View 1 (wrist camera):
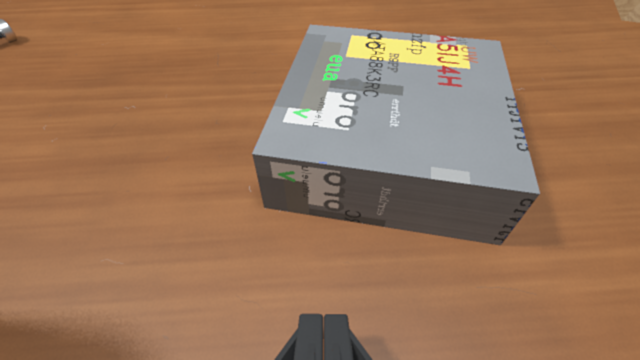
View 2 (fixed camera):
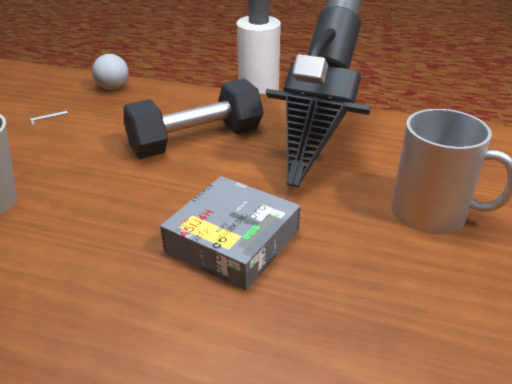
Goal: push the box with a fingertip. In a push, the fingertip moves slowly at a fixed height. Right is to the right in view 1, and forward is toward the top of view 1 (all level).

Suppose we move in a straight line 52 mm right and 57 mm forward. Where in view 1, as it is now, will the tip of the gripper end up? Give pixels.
(446, 185)

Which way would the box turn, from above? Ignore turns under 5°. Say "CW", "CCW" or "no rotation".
CCW
